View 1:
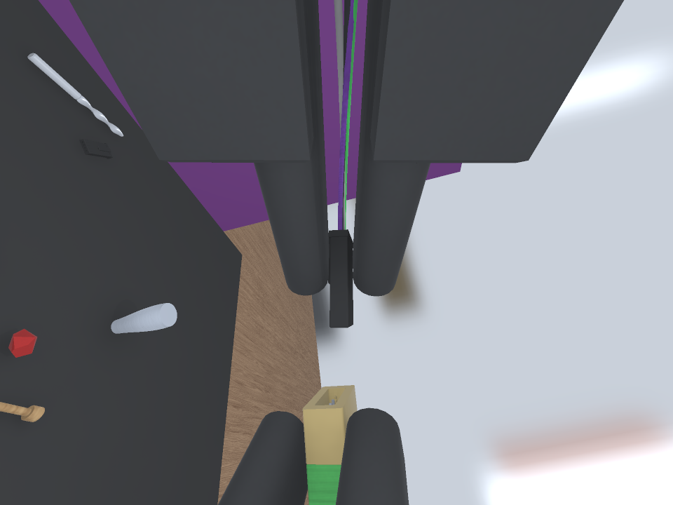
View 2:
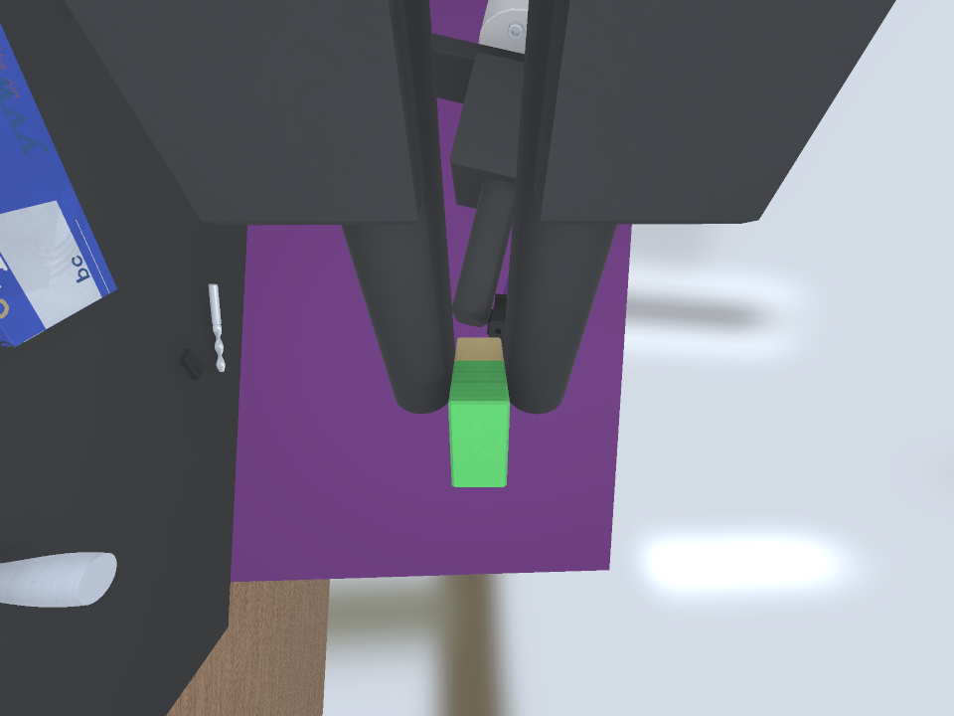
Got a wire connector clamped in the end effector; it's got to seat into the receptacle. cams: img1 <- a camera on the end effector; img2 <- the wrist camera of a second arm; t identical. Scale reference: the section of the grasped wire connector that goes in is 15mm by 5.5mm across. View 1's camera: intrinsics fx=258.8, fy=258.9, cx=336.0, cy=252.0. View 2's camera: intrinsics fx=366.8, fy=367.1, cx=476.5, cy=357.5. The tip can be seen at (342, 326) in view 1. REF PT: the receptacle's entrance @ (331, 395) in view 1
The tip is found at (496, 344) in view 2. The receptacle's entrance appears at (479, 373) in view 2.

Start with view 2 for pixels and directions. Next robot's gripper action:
Tilt the wire connector's back end 6° left, pivoting on its tip. Roll it 4° clockwise, as seen from its back end. Shift the wire connector 5.5 mm left and 0.5 mm towards the camera. Then slide it straight in.
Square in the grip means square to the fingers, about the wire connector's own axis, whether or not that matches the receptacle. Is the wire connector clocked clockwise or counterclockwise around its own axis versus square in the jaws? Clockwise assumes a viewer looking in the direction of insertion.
clockwise
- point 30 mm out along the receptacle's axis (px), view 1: (322, 294)
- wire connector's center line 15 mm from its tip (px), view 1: (342, 278)
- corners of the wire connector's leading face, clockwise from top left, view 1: (329, 327), (337, 324), (353, 325), (348, 328)
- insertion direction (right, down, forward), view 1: [0.10, 0.97, -0.23]
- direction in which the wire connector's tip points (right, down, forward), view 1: [0.00, 0.98, -0.22]
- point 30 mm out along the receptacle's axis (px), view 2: (479, 331)
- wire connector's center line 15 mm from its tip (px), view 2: (499, 328)
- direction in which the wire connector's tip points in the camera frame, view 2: [-0.11, 0.42, -0.90]
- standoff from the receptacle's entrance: 19.5 mm
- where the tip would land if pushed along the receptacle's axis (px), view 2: (500, 374)
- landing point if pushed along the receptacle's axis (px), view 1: (349, 394)
